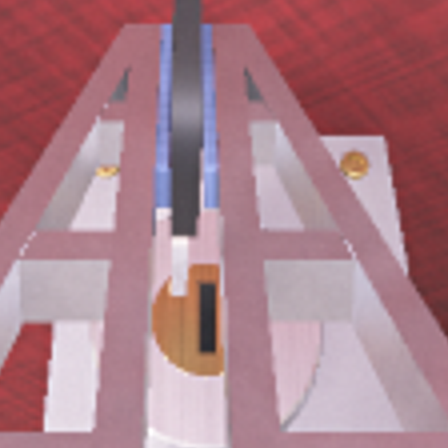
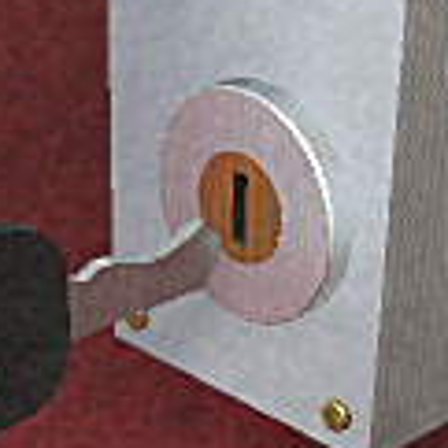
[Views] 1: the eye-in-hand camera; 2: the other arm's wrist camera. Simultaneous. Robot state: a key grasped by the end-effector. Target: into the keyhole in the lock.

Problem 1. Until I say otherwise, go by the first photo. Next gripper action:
Shift the key 3.8 mm right and 1.3 mm toward the camera. Then slide it straight in.
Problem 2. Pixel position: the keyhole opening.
(206, 317)
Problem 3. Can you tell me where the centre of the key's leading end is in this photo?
(178, 276)
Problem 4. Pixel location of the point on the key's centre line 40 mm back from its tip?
(185, 83)
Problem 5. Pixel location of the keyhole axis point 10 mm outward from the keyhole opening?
(207, 279)
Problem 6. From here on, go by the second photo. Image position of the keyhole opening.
(239, 208)
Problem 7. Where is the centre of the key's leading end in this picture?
(215, 245)
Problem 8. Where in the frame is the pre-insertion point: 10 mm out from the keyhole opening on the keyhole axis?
(182, 231)
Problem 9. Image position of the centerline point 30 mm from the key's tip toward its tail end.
(22, 320)
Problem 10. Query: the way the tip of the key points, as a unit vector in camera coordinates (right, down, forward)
[0.75, -0.36, 0.55]
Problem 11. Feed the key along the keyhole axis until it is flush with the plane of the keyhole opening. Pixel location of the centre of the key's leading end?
(260, 227)
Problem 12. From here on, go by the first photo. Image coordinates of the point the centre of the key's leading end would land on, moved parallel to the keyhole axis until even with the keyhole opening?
(178, 307)
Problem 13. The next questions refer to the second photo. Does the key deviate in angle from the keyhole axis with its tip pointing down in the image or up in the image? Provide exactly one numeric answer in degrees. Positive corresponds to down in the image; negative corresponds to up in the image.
0.7
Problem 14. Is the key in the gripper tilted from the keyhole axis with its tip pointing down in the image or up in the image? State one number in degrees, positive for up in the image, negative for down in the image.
-0.7
